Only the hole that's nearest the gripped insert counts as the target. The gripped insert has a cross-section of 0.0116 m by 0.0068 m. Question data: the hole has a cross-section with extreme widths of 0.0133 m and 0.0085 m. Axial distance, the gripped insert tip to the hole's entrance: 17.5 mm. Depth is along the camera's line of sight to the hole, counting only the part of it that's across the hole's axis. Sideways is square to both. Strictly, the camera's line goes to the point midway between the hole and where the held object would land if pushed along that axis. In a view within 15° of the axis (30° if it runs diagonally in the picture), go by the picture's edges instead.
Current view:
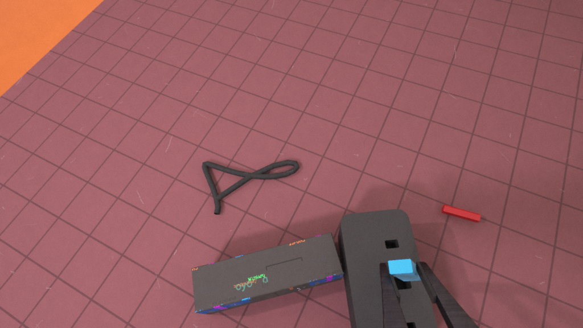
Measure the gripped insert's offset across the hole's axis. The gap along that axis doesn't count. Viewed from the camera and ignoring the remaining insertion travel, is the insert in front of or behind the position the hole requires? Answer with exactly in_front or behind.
behind

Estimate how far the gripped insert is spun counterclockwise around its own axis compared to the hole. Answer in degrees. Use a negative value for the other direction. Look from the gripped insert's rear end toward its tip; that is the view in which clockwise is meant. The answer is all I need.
-4

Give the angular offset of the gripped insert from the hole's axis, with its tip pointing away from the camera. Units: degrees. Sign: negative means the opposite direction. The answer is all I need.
20

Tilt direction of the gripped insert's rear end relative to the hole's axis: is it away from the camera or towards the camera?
Towards
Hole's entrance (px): (400, 282)
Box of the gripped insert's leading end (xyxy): [401, 268, 422, 281]
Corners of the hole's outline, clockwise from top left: (389, 277), (408, 275), (412, 288), (392, 290)
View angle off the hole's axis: 15°
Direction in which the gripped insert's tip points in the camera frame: [0.44, 0.38, 0.81]
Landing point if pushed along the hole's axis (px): (405, 278)
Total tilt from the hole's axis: 22°
